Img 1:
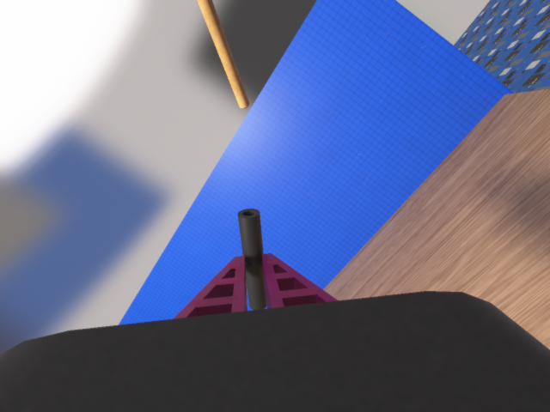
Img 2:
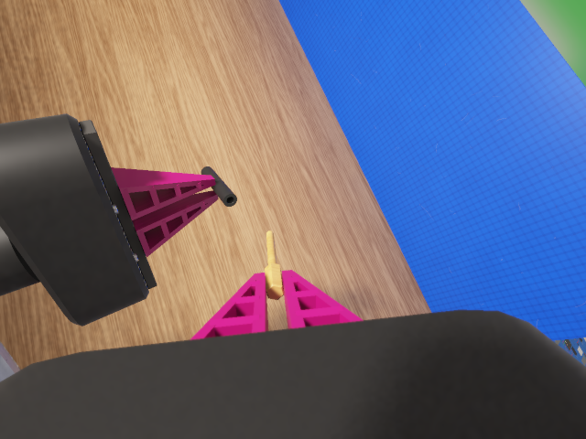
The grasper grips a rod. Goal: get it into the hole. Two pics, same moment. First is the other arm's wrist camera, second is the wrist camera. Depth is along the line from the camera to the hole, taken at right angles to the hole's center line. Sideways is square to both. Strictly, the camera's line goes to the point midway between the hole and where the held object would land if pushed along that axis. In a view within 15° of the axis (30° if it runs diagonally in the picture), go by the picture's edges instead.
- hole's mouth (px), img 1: (248, 213)
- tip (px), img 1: (245, 106)
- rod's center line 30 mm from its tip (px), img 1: (211, 18)
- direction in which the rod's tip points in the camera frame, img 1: [0.26, 0.62, 0.74]
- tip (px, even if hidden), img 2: (269, 233)
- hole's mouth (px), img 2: (230, 200)
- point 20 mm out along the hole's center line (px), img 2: (242, 215)
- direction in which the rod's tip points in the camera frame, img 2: [-0.10, -0.34, 0.94]
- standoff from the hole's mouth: 41.2 mm
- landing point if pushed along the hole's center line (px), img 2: (241, 201)
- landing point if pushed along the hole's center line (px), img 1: (254, 205)
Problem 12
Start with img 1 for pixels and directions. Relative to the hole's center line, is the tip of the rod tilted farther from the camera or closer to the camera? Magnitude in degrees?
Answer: farther, 24.0 deg
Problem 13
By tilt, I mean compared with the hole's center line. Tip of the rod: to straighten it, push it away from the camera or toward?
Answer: Toward
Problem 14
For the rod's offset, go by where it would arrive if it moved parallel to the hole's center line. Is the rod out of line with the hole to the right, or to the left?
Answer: right
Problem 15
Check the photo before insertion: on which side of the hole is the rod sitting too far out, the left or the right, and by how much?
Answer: The right, 2.9 mm
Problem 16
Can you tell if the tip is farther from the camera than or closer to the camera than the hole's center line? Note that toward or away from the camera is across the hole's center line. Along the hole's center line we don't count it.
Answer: farther
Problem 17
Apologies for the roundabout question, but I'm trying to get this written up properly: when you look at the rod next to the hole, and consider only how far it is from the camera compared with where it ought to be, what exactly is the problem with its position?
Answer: It's too far from the camera
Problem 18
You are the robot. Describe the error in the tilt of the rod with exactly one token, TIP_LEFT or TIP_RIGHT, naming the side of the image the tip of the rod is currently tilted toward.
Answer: TIP_RIGHT
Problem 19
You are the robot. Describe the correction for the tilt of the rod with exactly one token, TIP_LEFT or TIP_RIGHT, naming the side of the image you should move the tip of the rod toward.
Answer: TIP_LEFT
